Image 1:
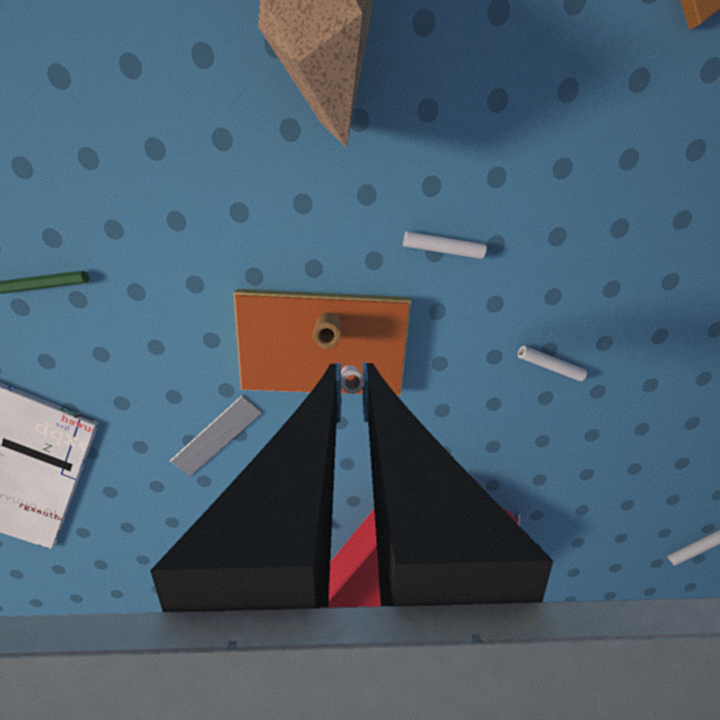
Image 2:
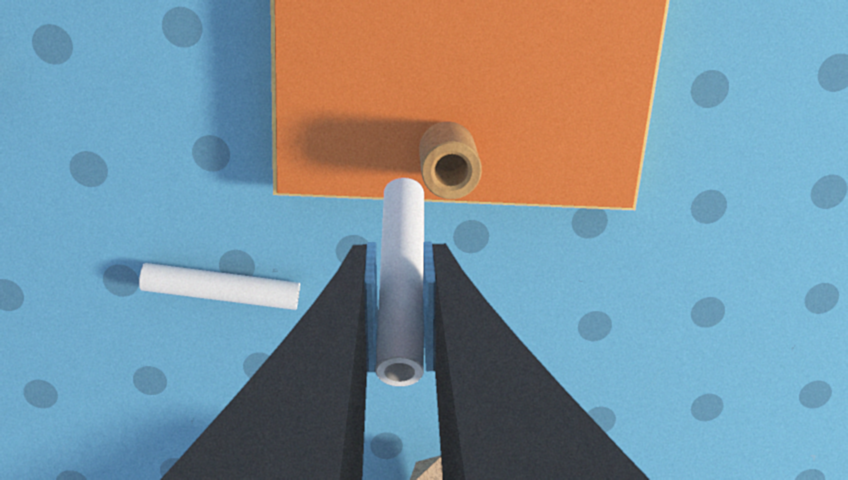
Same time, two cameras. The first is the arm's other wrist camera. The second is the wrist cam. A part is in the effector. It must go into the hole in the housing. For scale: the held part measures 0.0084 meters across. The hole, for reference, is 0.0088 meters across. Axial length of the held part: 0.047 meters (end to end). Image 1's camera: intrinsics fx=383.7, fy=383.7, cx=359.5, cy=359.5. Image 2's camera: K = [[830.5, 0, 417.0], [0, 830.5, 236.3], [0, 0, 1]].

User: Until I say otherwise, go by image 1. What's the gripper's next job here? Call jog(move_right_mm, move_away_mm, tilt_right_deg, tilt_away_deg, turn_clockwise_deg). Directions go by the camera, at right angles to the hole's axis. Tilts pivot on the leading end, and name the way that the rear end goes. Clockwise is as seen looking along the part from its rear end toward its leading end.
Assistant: jog(-13.2, -5.4, 1, 22, 0)
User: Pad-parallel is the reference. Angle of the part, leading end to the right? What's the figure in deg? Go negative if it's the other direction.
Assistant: -2
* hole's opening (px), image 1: [326, 336]
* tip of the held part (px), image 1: [349, 373]
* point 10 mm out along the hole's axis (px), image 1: [325, 342]
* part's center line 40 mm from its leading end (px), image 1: [352, 380]
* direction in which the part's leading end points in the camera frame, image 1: [-0.05, -0.03, 1.00]
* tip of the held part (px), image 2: [403, 193]
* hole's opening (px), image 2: [451, 171]
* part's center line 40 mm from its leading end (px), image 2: [400, 339]
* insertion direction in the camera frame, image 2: [-0.02, -0.38, 0.93]
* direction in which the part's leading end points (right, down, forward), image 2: [0.00, -0.69, 0.72]
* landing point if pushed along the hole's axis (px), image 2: [402, 146]
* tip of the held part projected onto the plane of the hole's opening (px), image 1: [349, 347]
